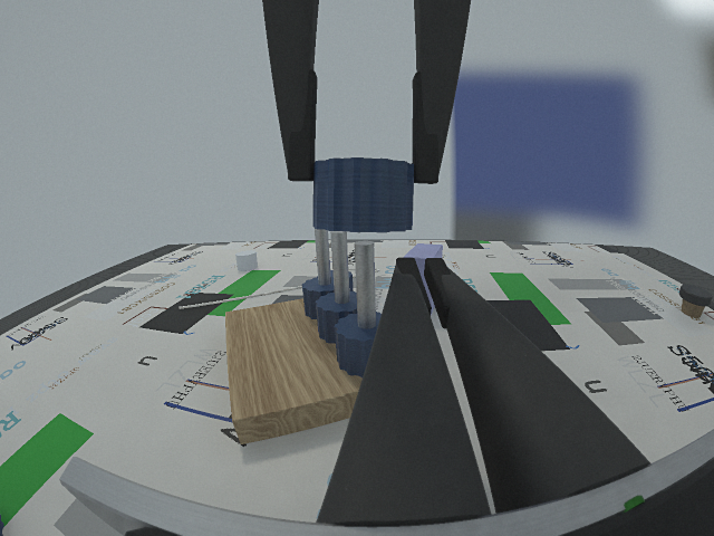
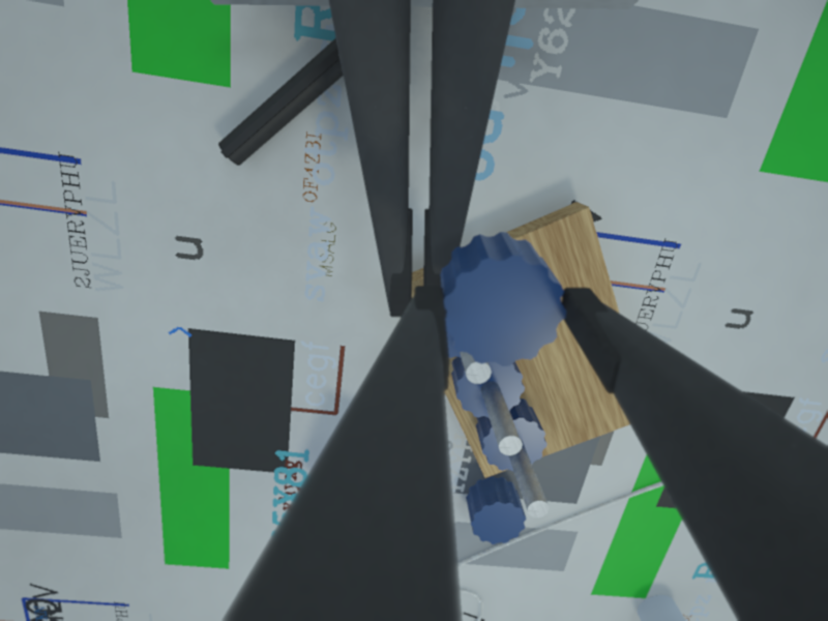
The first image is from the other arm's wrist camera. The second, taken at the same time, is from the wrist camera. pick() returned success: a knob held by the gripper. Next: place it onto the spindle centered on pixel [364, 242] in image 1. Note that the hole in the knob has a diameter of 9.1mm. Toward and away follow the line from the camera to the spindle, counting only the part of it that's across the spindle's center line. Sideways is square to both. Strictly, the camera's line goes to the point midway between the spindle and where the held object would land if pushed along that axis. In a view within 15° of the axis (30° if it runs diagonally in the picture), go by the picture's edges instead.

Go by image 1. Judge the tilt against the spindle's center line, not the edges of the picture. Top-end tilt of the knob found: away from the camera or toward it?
The top end is tilted 4° away from the camera.
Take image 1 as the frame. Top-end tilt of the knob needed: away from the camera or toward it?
The top end needs tilting 4° toward the camera.
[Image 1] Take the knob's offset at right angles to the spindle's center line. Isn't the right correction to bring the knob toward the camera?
No
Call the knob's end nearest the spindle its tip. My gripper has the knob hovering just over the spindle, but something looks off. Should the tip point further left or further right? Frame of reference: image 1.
Further right.
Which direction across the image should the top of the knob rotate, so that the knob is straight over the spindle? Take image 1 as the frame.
Left
